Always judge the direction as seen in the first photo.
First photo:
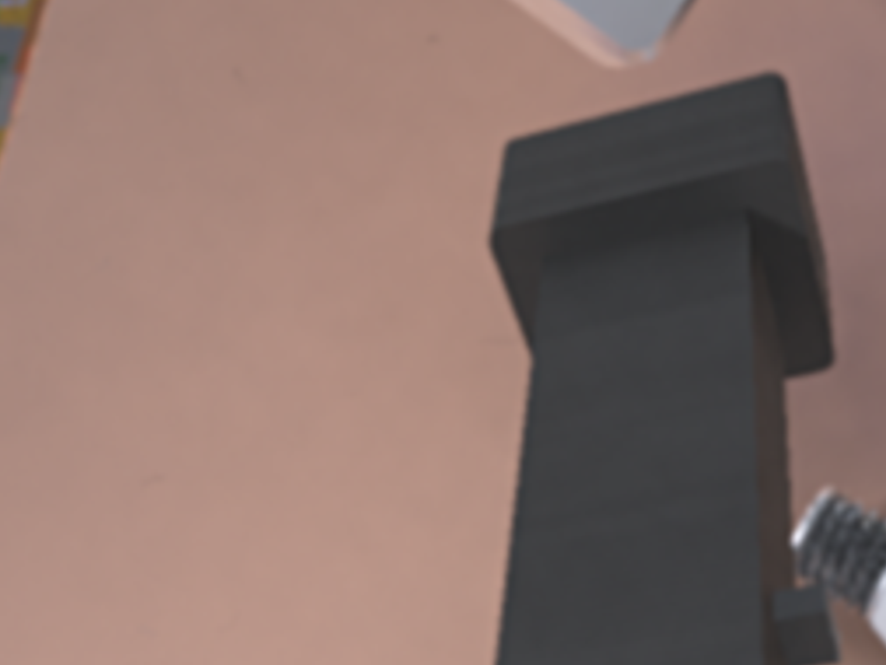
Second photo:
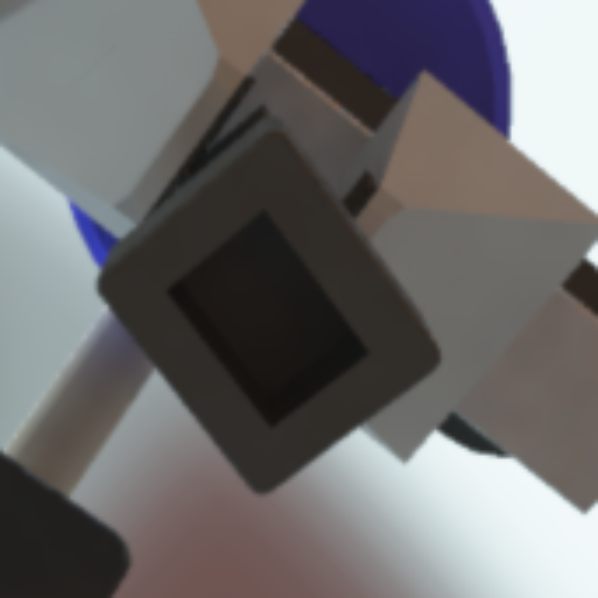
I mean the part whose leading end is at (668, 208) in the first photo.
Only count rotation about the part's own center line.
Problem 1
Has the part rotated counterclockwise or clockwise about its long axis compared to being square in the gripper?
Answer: Counterclockwise
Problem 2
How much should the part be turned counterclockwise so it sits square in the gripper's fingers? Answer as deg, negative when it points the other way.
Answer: -14
